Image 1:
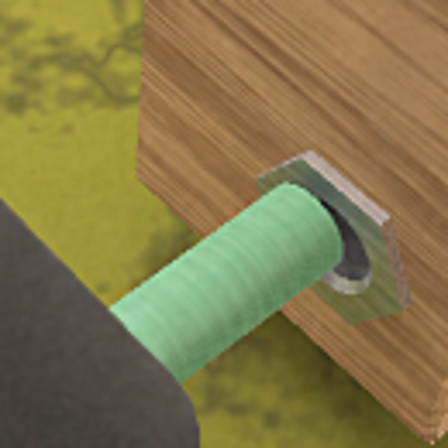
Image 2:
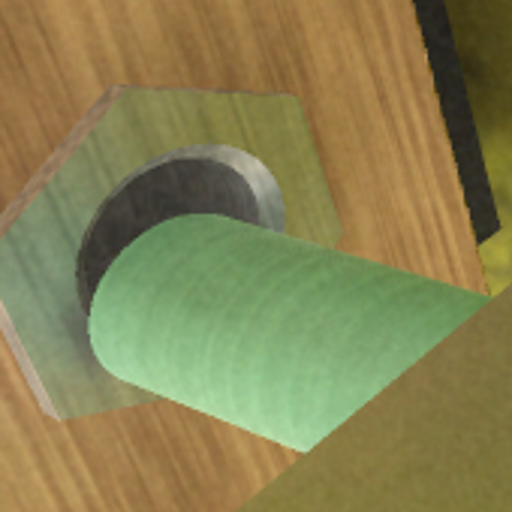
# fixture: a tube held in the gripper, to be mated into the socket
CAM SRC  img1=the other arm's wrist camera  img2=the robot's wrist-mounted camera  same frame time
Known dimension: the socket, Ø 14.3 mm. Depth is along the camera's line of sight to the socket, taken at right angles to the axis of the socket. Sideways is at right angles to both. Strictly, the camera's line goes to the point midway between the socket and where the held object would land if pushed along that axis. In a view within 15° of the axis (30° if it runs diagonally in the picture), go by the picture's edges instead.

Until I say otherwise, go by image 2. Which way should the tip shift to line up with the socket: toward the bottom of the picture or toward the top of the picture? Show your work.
Tip at (181, 297), socket at (189, 245)
Gap along the axis ≈ 1.4 mm
Pushed straight in, it lands at (170, 293)
Its miss has a component of 52.6 px toward the bottom of the picture
Scale that way ≈ 13.41 px/mm
Offset = 52.6 / 13.41 = 3.9 mm
Answer: up

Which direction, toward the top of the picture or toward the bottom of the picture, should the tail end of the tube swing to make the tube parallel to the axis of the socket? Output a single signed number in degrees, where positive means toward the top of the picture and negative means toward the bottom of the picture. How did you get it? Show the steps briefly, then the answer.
Tip at (181, 297)
20 mm back along its center line: (357, 359)
If it were straight, that would be at (357, 359)
The difference has a component of 0.0 px toward the bottom of the picture
At about 14.75 px/mm, that's 0.0 / 14.75 = 0.0 mm
Its tail end leans asin(0.0 / 20) = 0° that way
Answer: 0

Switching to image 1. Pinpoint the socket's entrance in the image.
(326, 244)

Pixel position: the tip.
(306, 225)

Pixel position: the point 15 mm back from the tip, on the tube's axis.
(229, 283)

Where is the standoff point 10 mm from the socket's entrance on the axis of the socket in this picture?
(275, 282)

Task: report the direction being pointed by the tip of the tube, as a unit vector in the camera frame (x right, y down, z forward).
[0.76, -0.56, 0.32]

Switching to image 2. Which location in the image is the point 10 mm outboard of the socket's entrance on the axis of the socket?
(272, 272)

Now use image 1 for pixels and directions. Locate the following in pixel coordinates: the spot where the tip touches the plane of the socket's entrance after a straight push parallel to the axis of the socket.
(314, 220)
